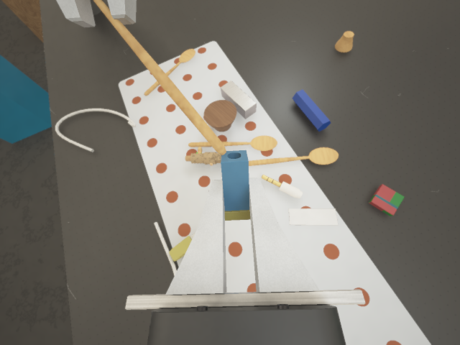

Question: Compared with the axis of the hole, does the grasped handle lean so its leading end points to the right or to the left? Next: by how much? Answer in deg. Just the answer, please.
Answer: 34 deg right
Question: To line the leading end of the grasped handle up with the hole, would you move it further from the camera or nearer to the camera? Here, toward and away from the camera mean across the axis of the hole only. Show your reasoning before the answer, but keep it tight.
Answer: Leading end at (224, 152), hole at (234, 155)
Gap along the axis ≈ 1.2 mm
Pushed straight in, it lands at (224, 154)
Its miss has a component of 1.6 px further from the camera
Scale that way ≈ 0.57 px/mm
Offset = 1.6 / 0.57 = 2.8 mm
So: Nearer
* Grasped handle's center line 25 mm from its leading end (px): (198, 122)
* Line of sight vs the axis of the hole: 68 deg
